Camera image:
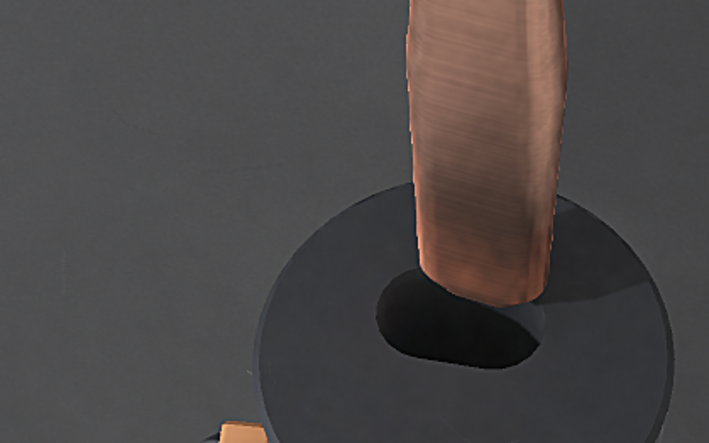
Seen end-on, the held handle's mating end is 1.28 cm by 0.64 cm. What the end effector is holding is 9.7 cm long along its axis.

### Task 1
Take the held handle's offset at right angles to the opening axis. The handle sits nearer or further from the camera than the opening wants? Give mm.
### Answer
Further, 3.3 mm.
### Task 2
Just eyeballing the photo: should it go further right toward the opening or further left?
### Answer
It should go further left.
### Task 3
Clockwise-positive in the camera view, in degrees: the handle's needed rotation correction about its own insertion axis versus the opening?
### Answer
-8°
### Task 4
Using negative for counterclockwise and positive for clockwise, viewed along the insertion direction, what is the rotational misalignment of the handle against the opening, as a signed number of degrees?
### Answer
+8°
